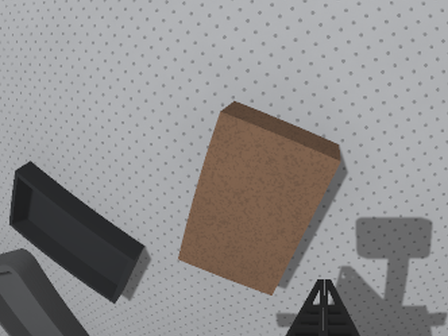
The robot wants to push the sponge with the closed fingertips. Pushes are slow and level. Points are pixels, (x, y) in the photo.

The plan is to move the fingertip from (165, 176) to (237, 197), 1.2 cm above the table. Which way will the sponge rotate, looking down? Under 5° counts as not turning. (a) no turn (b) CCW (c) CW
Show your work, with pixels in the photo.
In the photo, it goes mostly right.
The center of mass is at (252, 204).
The push's line passes through the center of mass.
Pushing right, through the center of mass, slides it with almost no turn.
Answer: a
